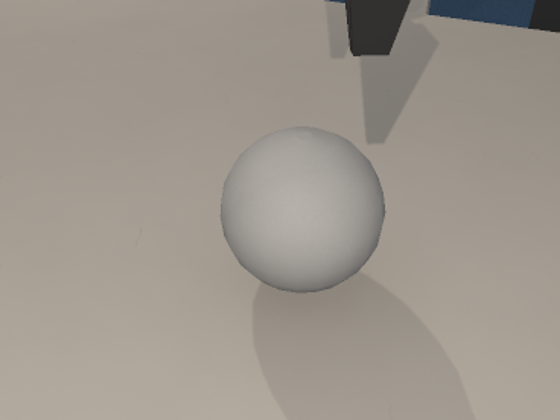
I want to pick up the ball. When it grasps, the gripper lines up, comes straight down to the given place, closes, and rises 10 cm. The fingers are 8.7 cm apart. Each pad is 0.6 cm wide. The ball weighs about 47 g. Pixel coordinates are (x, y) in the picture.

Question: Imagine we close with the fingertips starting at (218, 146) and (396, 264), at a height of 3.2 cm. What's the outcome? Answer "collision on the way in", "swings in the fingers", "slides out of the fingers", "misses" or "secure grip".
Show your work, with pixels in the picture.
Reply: Way in: clear.
The fingers overlap it by 2.1 cm from their tips.
Width at the pads: 5.0 cm
Once gripped, the pads press on it about 10° from head-on.
Weight: about 47 g
Center of mass: (302, 210), 0.3 cm horizontally from the middle of where it's gripped
The pads can hold that.
Answer: secure grip
